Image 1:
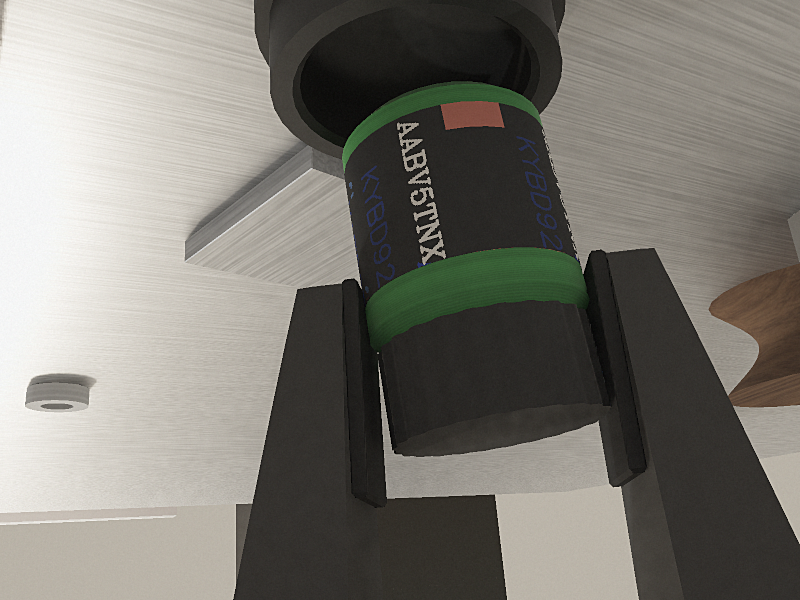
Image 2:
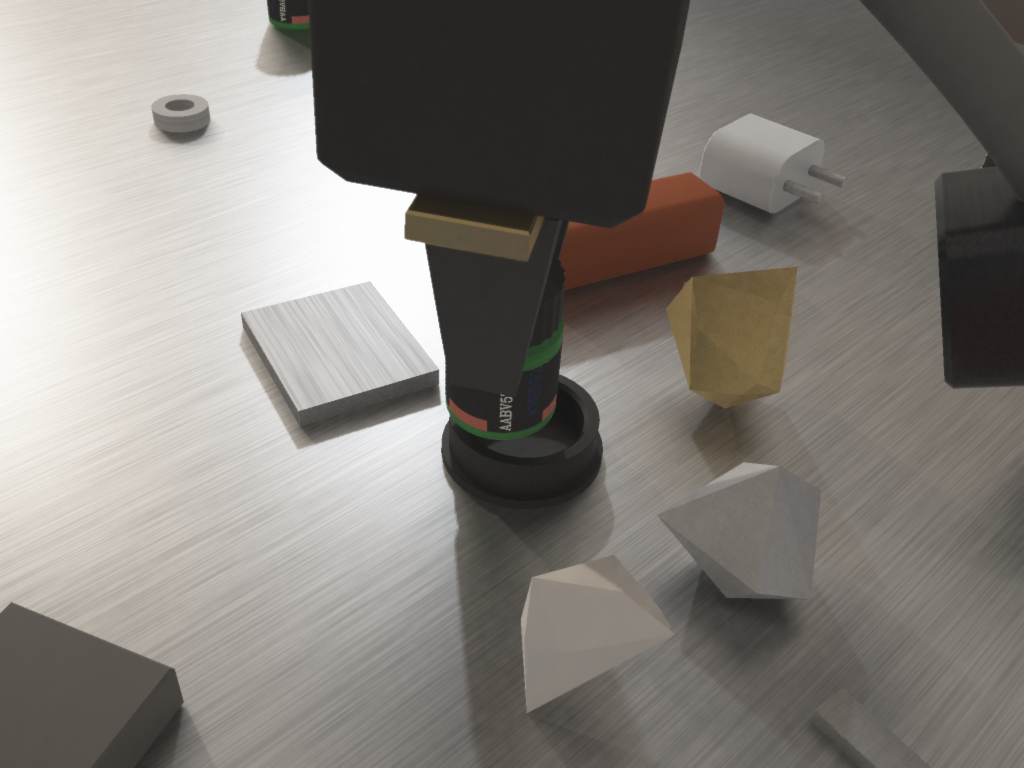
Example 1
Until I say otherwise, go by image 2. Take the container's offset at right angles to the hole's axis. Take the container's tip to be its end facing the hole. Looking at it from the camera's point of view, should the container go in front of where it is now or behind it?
behind

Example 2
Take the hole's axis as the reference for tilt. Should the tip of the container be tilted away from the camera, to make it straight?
No

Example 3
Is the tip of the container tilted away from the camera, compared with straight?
Yes

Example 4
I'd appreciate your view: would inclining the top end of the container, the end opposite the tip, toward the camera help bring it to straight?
No

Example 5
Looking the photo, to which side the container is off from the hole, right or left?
Left
